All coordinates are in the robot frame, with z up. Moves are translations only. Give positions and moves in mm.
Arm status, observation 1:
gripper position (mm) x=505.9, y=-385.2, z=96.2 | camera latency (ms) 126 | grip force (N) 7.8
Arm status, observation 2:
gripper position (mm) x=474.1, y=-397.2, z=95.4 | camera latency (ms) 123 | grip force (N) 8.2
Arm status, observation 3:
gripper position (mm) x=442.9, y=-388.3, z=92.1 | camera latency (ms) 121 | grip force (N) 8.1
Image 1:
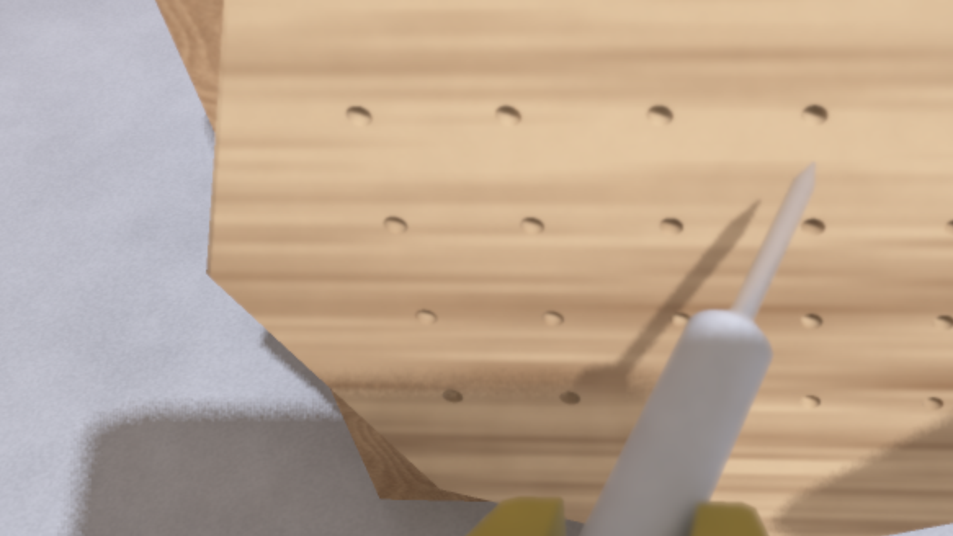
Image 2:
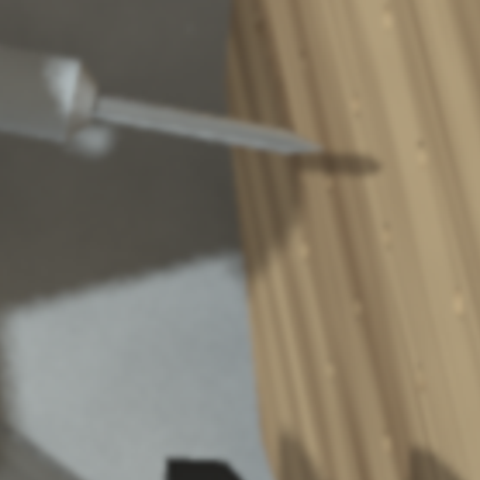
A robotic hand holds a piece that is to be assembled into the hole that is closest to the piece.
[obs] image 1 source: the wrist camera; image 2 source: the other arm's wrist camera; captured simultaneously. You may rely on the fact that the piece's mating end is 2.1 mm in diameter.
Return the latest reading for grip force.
8.1 N

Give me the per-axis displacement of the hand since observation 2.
x=-31.2, y=8.9, z=-3.3
